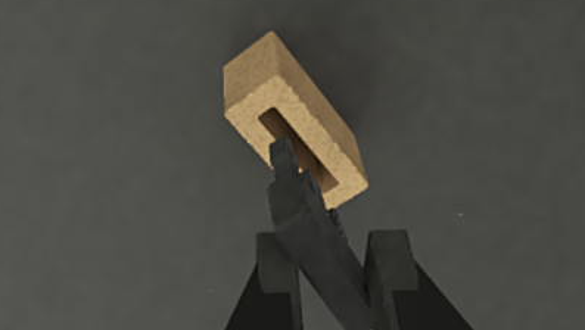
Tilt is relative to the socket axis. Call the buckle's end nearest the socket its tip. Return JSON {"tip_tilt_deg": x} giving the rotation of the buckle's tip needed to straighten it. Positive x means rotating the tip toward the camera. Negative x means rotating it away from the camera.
{"tip_tilt_deg": 5}

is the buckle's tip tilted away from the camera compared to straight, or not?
yes

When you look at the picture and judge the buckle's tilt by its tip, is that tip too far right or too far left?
The tip is too far left.

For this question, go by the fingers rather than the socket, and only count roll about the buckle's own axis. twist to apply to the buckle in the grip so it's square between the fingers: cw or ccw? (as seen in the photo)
cw

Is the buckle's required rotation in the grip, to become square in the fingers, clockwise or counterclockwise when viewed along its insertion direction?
Clockwise

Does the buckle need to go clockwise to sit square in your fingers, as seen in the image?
Yes

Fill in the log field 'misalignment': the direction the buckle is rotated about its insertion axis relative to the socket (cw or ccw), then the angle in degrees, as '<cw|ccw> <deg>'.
cw 6

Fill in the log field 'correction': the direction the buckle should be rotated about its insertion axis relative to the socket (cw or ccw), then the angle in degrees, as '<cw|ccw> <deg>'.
ccw 6

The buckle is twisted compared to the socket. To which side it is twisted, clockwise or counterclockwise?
Clockwise
